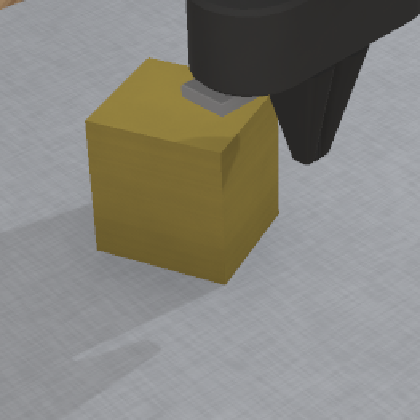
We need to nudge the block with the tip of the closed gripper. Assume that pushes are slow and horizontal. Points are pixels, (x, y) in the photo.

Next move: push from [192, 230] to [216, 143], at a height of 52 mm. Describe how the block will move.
It slides, and turns counterclockwise by about 35° (seen from above).
